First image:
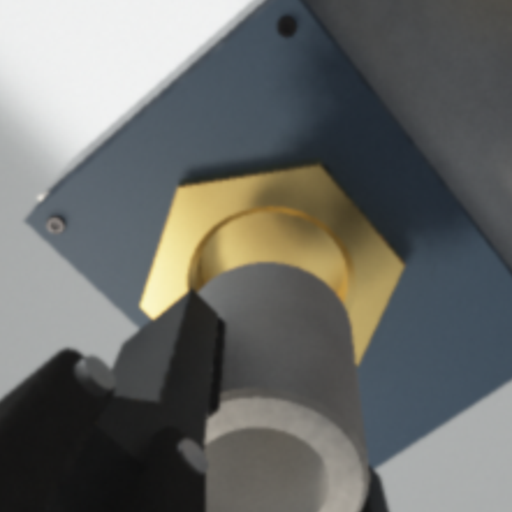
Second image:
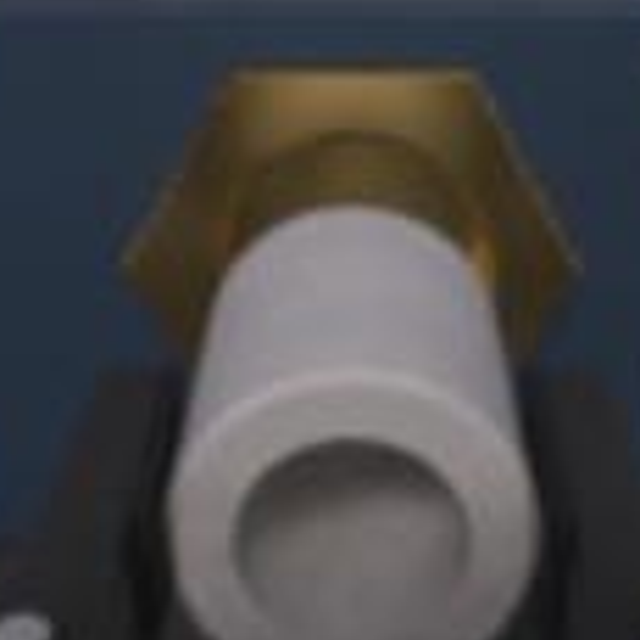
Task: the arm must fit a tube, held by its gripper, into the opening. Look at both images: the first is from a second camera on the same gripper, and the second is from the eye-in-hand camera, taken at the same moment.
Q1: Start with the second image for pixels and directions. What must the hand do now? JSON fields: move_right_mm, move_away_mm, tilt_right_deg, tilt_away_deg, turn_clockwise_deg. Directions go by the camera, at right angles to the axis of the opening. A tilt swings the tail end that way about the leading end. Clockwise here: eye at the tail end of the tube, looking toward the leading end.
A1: {"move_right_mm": -0.1, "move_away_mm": 0.0, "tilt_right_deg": 0, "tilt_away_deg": 0, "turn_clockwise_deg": 0}
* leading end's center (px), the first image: (268, 338)
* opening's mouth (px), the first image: (272, 286)
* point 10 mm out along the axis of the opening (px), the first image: (270, 305)
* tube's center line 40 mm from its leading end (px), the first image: (260, 453)
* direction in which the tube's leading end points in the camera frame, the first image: [-0.04, -0.46, 0.89]
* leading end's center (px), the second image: (352, 345)
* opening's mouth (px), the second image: (352, 272)
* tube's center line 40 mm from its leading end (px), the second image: (351, 502)
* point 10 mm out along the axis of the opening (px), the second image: (352, 298)
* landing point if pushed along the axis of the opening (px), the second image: (353, 272)
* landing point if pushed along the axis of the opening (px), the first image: (271, 286)
